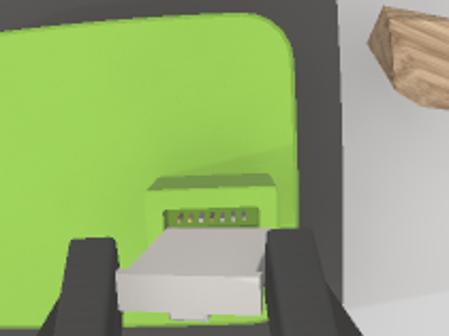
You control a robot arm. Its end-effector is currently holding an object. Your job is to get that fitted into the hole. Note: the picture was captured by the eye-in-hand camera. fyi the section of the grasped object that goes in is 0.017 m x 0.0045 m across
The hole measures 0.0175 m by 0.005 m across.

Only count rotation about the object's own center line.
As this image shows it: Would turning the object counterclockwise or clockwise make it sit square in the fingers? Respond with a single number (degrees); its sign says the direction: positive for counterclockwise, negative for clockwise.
-0.8
